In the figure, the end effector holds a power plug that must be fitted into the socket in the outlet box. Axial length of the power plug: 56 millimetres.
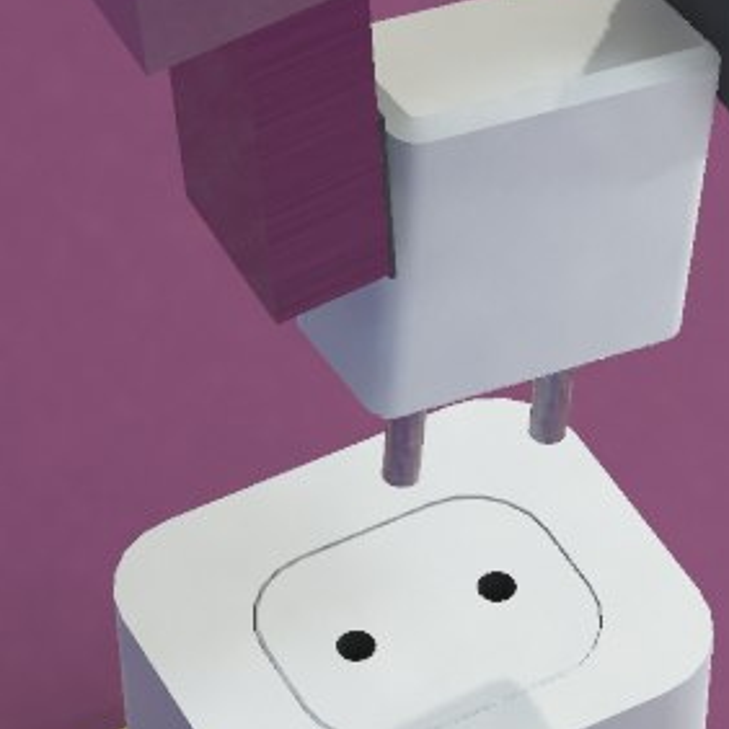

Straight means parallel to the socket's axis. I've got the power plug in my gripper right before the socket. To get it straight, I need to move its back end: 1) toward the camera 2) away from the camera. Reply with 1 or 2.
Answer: 1
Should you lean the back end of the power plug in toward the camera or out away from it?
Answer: toward
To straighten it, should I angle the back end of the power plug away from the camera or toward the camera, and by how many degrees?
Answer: Toward the camera, 8 degrees
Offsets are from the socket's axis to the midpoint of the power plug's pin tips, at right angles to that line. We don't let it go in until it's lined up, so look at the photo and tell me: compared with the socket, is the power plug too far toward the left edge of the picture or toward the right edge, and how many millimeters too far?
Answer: Toward the right edge, 5.4 mm
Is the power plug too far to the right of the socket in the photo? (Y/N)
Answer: Y
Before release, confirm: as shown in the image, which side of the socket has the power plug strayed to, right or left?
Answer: Right
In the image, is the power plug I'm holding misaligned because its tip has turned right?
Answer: No
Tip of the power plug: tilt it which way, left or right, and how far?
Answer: 5° to the right
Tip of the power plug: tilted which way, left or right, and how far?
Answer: 5° to the left
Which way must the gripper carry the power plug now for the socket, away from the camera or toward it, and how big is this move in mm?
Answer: Away from the camera, 1.1 mm.
